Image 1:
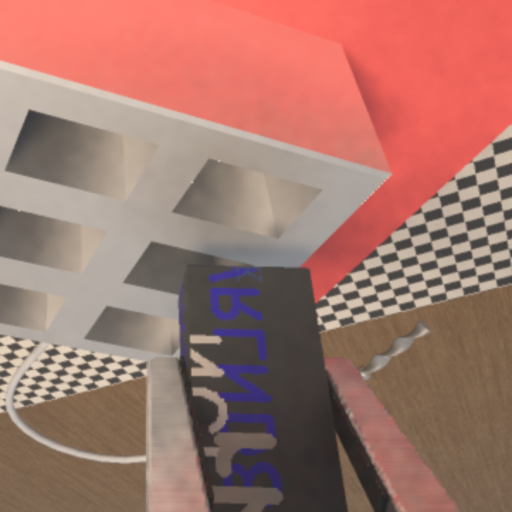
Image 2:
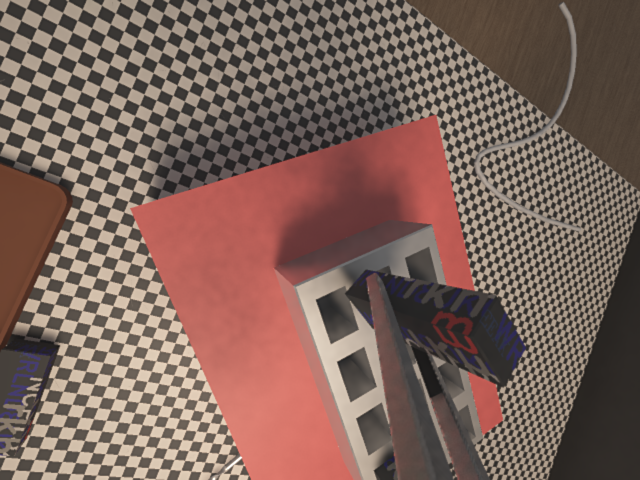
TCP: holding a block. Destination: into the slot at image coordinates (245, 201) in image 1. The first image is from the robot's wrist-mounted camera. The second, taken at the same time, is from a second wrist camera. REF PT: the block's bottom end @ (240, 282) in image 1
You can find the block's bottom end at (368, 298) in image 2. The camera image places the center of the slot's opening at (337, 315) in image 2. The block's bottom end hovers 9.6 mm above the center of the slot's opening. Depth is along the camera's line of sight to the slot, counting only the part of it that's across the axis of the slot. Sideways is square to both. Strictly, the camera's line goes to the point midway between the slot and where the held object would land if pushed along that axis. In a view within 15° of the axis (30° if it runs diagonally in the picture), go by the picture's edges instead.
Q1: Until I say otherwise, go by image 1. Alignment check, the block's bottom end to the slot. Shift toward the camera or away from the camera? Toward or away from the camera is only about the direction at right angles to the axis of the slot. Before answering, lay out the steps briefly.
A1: Image 1: tip at (240, 282), slot at (245, 201)
Image 2: tip at (368, 298), slot at (337, 315)
Let g be the gap along the axis, d the offset away from image 1's camera, and s the offset to the right in image 1
s ≈ -4.2 mm
In image 1 it looks 17.3 mm out along the axis: 0.76 g + 0.65 d + 0.01 s = 17.3
In image 2 it looks -15.8 mm across the axis (down is positive): -0.99 d + 0.12 s = -15.8
Solving: g = 9.6 mm, d = 15.5 mm
Answer: toward
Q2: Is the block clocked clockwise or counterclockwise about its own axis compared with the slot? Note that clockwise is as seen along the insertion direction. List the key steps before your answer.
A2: Across its tip, its midline runs from (184, 281) to (296, 283)
Matched to the slot, that would run from (190, 272) to (288, 292)
So it's rolled about 20° counterclockwise
Answer: counterclockwise
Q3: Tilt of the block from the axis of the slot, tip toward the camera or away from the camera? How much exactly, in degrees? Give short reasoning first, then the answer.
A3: Tip at (240, 282)
30 mm back along its center line: (253, 420)
If it were straight, that would be at (262, 411)
The difference has a component of 9.3 px away from the camera
At about 2.23 px/mm, that's 9.3 / 2.23 = 4.2 mm
Its tail end leans asin(4.2 / 30) = 8° that way, so its tip points toward the camera
Answer: 8 deg toward
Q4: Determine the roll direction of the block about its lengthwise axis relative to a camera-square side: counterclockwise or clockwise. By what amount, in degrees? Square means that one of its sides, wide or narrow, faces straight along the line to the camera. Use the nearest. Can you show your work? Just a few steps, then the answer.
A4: Across its tip, its midline runs from (184, 281) to (296, 283)
Square to the camera, that would run from (184, 286) to (298, 278)
So it's rolled about 12° clockwise
Answer: 12 deg clockwise
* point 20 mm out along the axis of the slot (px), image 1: (261, 278)
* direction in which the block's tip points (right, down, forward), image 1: [0.03, -0.84, 0.54]
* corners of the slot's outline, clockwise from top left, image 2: (315, 299), (345, 285), (359, 329), (330, 344)
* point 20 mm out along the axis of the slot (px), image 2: (355, 329)
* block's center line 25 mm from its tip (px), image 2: (403, 310)
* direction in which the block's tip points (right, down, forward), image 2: [-0.49, -0.02, 0.87]
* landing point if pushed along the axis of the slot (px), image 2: (359, 293)
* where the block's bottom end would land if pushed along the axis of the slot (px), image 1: (234, 247)
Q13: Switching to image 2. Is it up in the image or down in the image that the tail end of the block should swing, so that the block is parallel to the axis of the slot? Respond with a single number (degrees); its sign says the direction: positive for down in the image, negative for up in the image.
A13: 8
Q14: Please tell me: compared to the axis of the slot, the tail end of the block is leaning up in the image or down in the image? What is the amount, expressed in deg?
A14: 8 deg up
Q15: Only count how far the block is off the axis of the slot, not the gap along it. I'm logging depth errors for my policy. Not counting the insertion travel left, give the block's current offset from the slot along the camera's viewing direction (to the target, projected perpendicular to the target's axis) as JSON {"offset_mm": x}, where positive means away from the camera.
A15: {"offset_mm": 3.8}
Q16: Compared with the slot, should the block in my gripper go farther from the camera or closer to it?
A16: It should go closer to the camera.
